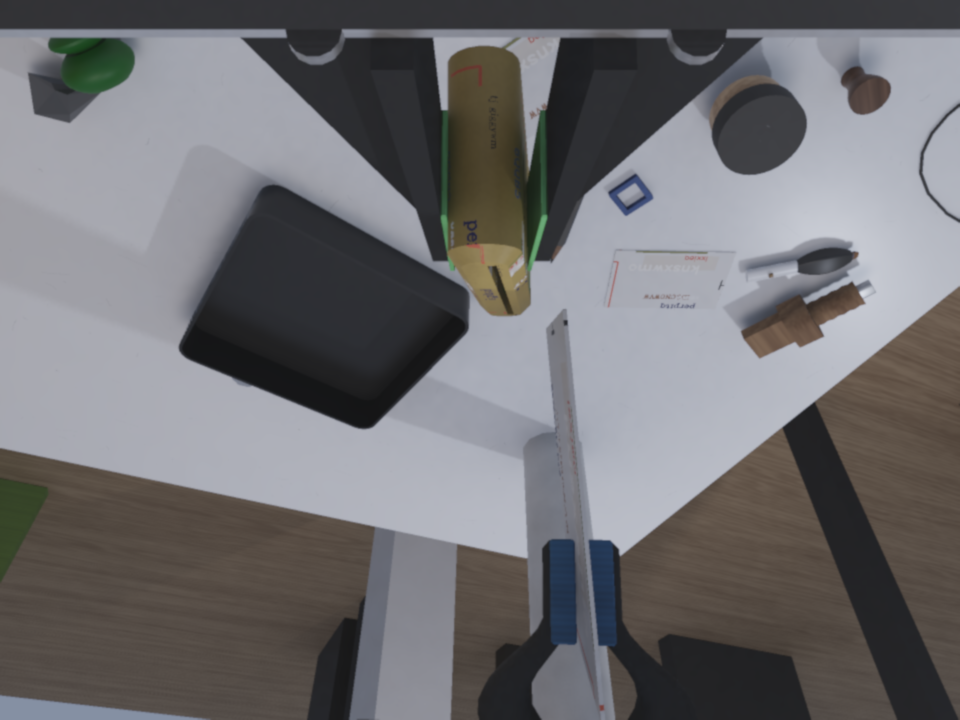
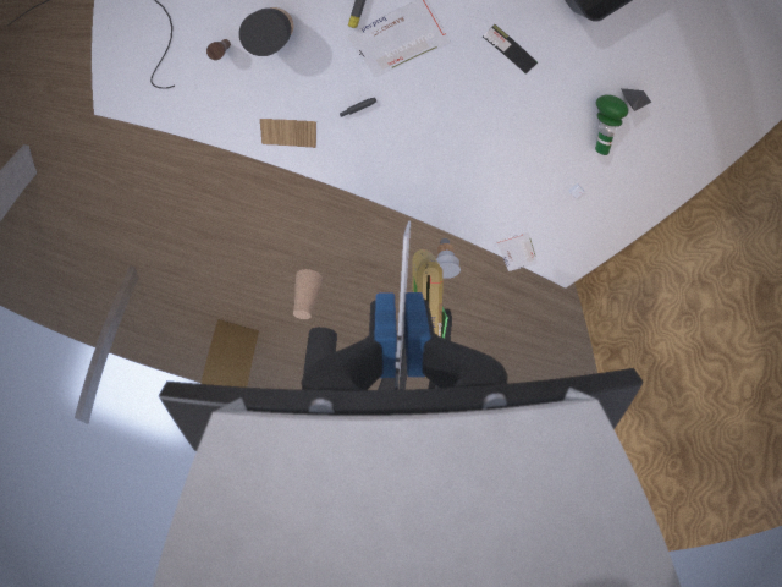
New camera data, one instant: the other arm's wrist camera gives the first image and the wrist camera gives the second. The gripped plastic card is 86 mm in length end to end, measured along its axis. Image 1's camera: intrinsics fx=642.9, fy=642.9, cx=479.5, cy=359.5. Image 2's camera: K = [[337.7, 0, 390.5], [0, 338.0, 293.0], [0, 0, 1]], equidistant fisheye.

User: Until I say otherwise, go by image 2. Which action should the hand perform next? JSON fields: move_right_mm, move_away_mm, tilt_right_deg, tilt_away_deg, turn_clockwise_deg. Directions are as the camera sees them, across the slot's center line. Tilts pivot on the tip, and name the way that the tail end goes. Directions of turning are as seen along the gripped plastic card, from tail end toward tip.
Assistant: {"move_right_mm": 3.8, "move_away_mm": 29.1, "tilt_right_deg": 3, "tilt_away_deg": 5, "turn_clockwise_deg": -4}

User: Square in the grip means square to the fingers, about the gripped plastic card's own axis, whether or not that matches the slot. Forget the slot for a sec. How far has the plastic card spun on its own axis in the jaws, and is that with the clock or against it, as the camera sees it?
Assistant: 4 degrees with the clock

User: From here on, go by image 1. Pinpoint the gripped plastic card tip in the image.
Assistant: (554, 319)

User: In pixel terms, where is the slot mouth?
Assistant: (503, 294)

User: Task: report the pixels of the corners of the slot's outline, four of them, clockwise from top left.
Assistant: (487, 266), (496, 266), (513, 313), (507, 313)

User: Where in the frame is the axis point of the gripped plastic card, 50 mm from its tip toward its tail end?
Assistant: (573, 519)

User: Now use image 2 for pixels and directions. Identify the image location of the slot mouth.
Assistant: (427, 326)

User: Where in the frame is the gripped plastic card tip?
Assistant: (406, 276)

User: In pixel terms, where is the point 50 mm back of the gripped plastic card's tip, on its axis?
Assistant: (403, 306)

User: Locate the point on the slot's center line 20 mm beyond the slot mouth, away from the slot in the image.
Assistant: (432, 343)

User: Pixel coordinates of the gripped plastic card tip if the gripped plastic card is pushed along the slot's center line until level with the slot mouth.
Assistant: (406, 275)

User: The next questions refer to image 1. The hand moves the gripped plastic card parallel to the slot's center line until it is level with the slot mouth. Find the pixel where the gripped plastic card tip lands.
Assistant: (554, 313)
